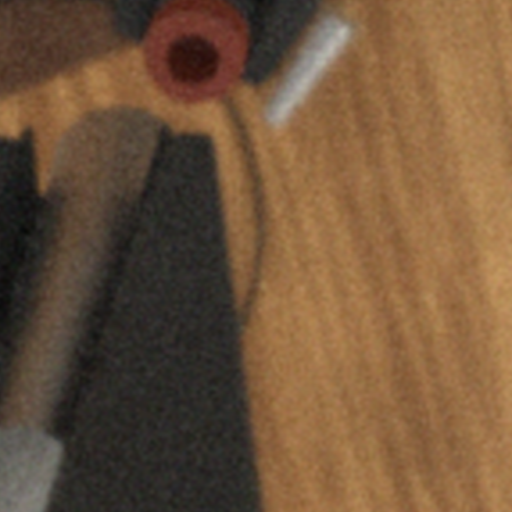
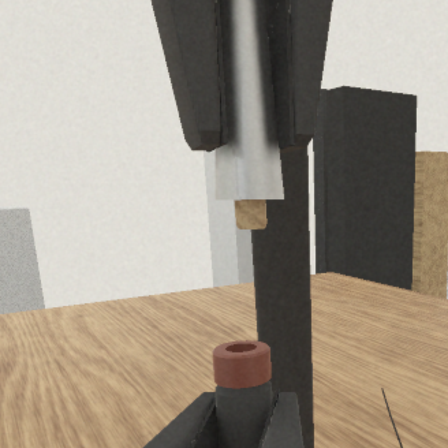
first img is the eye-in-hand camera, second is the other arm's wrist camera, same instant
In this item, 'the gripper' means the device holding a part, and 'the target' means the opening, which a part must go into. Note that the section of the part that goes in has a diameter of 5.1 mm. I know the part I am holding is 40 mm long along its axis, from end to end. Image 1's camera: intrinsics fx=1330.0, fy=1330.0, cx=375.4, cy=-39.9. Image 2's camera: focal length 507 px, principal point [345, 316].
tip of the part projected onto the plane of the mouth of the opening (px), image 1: [166, 41]
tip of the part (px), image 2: [251, 228]
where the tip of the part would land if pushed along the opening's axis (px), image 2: [257, 349]
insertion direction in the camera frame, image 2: [0.01, 0.97, 0.23]
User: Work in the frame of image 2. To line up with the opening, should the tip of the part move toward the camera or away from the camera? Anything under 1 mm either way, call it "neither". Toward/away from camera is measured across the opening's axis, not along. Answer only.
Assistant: away
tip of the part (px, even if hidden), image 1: [132, 140]
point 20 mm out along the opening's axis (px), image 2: [234, 234]
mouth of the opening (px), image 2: [241, 347]
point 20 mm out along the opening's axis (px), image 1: [165, 156]
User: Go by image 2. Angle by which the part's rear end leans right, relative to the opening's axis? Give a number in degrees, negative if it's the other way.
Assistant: 0
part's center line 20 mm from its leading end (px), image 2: [244, 100]
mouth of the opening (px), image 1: [192, 60]
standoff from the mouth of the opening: 21 mm
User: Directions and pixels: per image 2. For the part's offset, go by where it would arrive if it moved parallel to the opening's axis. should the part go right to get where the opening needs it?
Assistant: no
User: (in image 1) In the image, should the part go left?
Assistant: No
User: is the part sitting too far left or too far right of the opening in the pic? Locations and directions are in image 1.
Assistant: too far left
